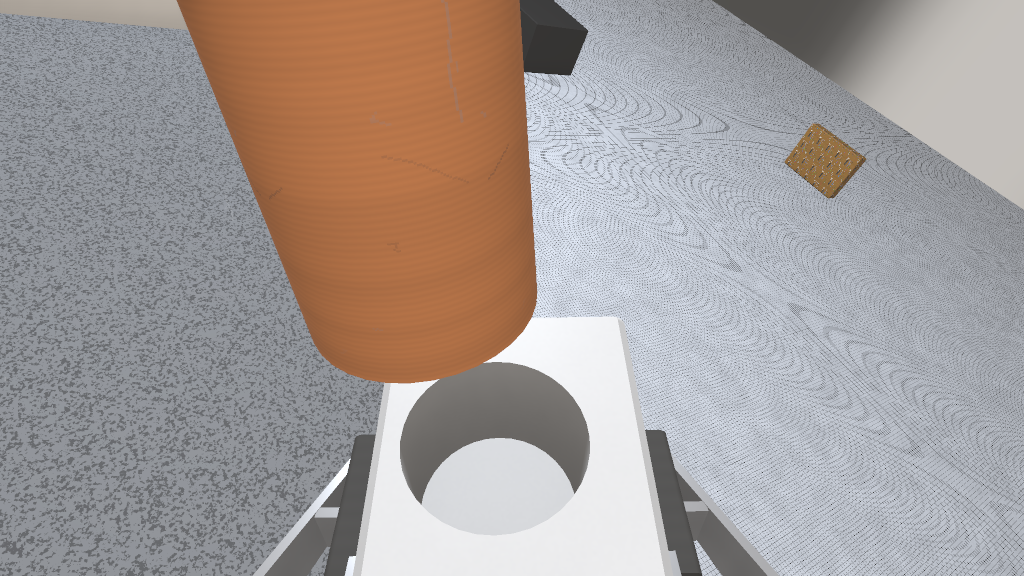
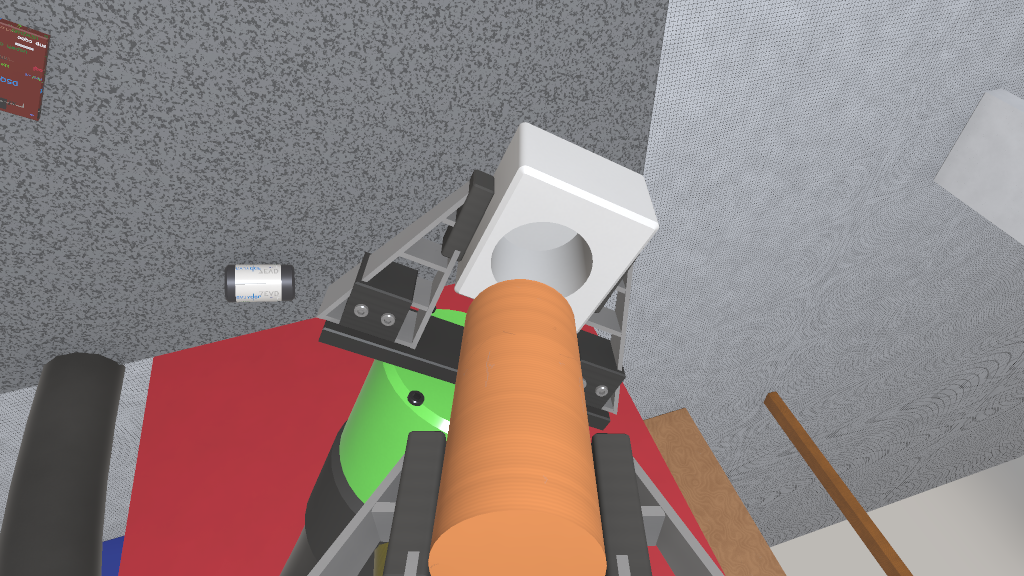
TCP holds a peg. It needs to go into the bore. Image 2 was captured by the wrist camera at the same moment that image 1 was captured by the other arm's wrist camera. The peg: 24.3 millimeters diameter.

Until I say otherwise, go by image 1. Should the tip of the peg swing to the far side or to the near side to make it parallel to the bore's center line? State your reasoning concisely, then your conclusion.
If it were straight, the peg would be seen about 43° from end-on
It's seen about 52° from end-on
Its back end leans 52 - 43 = 9° to the far side, so its tip points to the near side
So: far side
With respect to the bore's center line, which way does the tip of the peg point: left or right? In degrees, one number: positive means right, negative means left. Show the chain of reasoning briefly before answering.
Tip at [424, 298]
20 mm back along its center line: [385, 120]
If it were straight, that would be at [396, 134]
The difference has a component of 11.5 px left
At about 12.03 px/mm, that's 11.5 / 12.03 = 1.0 mm
Its back end leans asin(1.0 / 20) = 3° that way, so its tip points right
So: 3
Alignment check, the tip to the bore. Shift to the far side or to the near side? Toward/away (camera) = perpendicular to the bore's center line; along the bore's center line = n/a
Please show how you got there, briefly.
Image 1: tip at [424, 298], bore at [495, 438]
Image 2: tip at [520, 326], bore at [541, 264]
Let g be the gap along the axis, d the offset away from image 1's camera, and s the offset to the right in image 1
s ≈ -6.6 mm
In image 1 it looks 15.1 mm out along the axis: 0.48 g + 0.87 d + 0.07 s = 15.1
In image 2 it looks 13.4 mm out along the axis: 0.62 g - 0.73 d + 0.28 s = 13.4
Solving: g = 27.7 mm, d = 2.6 mm
So: near side
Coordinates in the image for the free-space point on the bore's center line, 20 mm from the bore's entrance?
[490, 352]
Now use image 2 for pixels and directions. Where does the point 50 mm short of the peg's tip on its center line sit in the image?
[517, 524]
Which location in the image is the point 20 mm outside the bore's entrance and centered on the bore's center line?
[543, 316]
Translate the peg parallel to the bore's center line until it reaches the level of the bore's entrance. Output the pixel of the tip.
[520, 250]
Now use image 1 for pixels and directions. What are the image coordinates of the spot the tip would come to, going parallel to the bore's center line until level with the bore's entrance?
[447, 429]
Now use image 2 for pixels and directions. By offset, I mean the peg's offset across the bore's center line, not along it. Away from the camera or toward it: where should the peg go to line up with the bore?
Away from it
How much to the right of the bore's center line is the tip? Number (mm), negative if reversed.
-5.4
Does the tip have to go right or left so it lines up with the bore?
right
